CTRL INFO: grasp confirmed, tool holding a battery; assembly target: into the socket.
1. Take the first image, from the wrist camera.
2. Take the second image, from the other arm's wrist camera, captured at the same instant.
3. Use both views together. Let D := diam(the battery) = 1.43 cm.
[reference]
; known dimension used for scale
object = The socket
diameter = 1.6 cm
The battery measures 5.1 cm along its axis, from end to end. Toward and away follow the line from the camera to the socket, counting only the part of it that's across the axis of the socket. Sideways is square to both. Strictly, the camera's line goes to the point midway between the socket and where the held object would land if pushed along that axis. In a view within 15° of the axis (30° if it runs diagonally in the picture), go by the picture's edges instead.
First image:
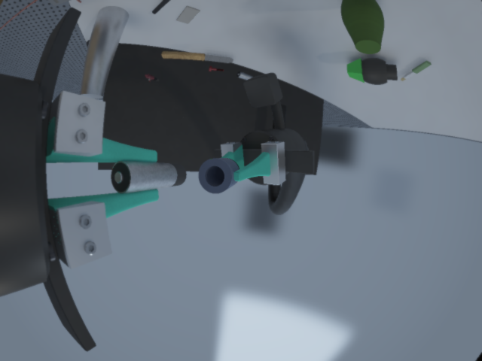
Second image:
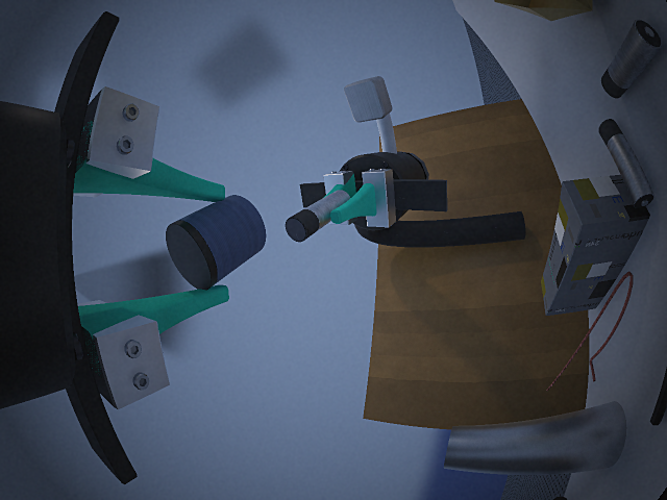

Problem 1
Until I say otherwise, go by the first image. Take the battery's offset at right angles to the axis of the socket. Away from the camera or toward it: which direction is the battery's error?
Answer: Away from the camera.

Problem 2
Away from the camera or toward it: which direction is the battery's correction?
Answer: Toward the camera.

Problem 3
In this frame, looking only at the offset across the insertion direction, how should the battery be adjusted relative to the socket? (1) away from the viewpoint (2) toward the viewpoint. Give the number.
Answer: 2

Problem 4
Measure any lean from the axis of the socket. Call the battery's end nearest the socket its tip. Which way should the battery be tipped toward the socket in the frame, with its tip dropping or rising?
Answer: rising

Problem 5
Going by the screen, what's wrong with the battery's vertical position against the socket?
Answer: It's high

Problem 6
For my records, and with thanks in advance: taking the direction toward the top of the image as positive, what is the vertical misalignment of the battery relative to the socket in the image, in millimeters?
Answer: +7.4 mm

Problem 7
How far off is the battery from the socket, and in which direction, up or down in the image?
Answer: 7.4 mm up
